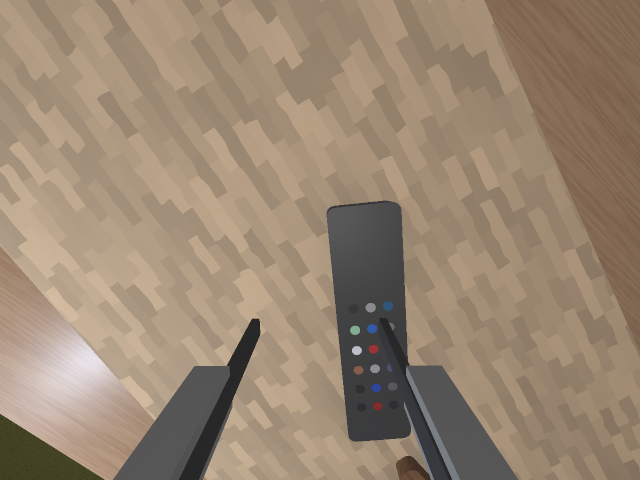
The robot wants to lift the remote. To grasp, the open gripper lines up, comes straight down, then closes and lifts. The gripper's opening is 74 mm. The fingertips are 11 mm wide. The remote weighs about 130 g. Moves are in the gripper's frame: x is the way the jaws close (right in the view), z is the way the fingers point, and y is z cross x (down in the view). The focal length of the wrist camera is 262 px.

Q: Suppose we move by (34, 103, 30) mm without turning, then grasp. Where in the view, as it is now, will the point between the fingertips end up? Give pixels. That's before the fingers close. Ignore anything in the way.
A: (362, 421)

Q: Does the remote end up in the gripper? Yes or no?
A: Yes
